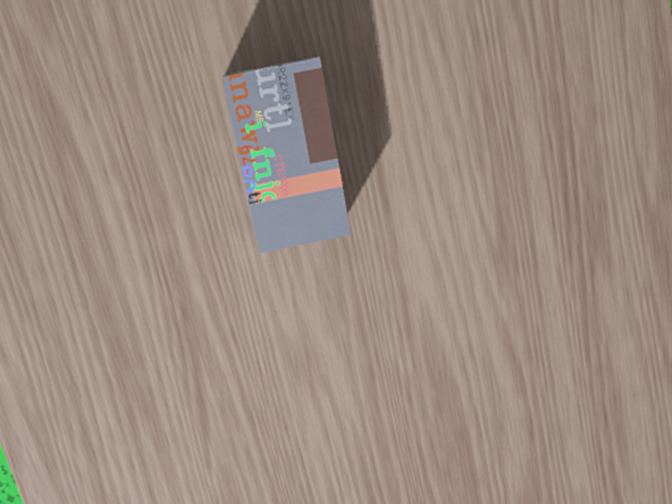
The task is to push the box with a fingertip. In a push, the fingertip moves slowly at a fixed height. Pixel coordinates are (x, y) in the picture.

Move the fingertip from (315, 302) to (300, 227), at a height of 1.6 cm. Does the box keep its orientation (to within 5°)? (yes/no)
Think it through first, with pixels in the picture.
In the picture, it goes mostly up.
The center of mass is at (287, 154).
The push's line passes through the center of mass.
Pushing up, through the center of mass, slides it with almost no turn.
Answer: yes
